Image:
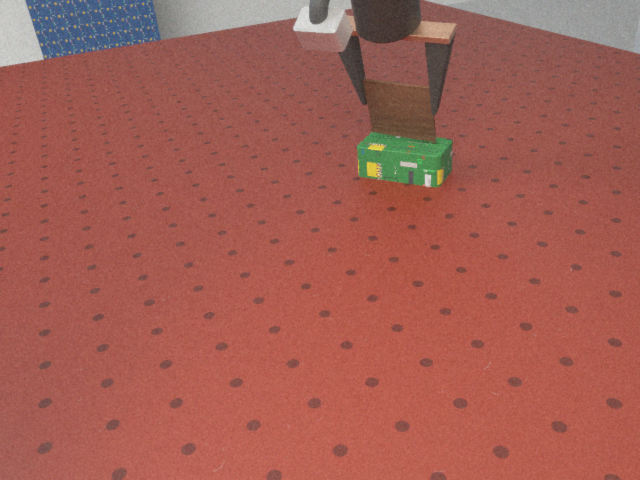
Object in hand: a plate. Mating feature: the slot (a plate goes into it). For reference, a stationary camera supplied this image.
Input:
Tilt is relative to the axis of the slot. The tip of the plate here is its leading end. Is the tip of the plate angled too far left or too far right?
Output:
Too far right

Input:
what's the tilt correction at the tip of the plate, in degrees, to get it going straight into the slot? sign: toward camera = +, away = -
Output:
+21°

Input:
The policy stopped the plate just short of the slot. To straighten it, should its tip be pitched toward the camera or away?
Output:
Its tip should be pitched toward the camera.

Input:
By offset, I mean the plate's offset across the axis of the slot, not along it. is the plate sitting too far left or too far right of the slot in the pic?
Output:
too far left
